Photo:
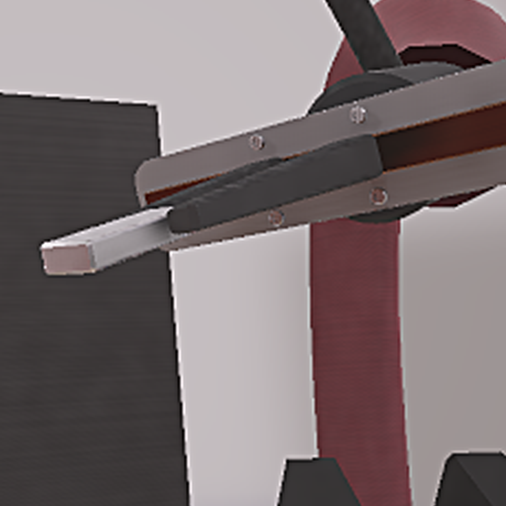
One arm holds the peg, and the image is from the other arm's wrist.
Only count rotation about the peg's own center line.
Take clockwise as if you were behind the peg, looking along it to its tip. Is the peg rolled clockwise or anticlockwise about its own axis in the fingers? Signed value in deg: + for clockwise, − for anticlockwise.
-6
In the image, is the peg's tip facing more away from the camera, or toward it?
Toward
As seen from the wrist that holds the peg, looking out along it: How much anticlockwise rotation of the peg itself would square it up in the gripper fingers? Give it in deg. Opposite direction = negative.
-6
